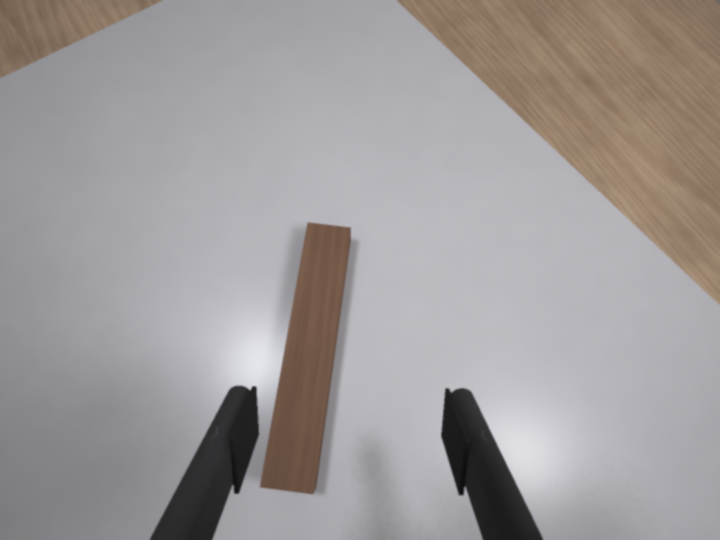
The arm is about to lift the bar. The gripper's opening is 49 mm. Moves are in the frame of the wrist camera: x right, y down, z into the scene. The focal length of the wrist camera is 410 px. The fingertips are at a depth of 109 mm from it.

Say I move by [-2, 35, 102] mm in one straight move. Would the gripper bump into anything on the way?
No

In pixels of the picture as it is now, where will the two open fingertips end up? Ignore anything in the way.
[303, 410] and [398, 411]

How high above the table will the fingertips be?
29 mm

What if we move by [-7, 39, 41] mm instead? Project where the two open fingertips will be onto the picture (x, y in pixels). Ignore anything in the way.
[267, 478] and [402, 479]
